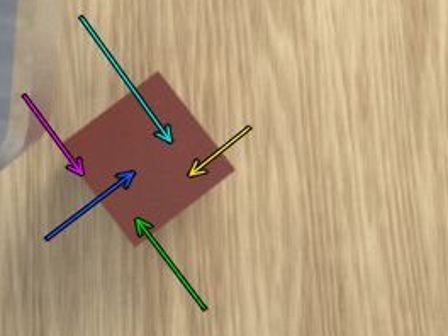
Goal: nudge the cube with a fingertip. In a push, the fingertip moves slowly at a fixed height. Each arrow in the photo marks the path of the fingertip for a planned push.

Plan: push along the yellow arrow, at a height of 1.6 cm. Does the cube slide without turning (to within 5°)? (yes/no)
no
